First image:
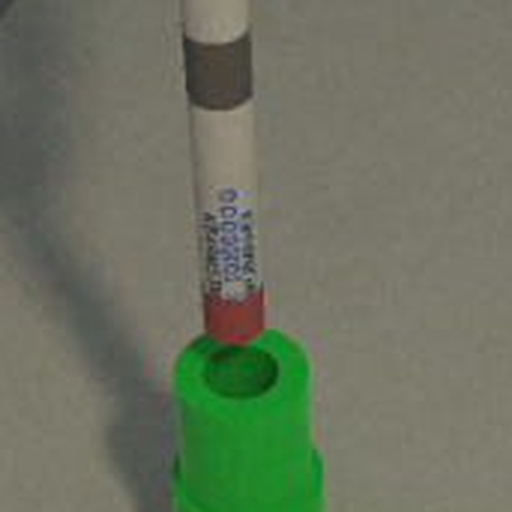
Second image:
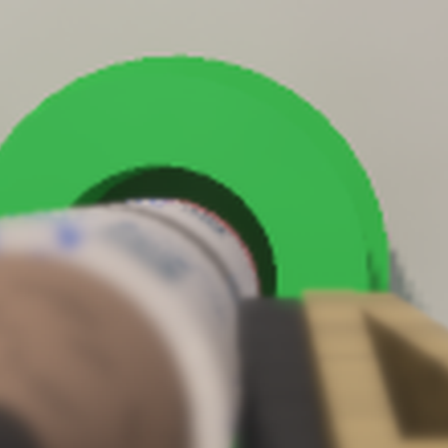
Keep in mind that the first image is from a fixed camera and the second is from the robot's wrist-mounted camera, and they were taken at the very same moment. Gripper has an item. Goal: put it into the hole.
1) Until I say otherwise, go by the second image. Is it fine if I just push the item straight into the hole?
Yes. It's lined up and straight, so guide it straight in.
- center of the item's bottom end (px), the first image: (234, 327)
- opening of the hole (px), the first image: (240, 372)
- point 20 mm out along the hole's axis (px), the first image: (235, 284)
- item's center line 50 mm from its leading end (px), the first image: (219, 87)
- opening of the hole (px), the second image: (159, 283)
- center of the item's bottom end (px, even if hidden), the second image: (162, 295)
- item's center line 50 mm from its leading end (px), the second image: (113, 340)
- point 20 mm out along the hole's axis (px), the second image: (144, 295)
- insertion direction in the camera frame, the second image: [0.04, -0.04, 1.00]
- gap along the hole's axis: 10.1 mm
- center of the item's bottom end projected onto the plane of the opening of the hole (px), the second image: (169, 289)
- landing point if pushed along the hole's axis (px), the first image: (237, 370)
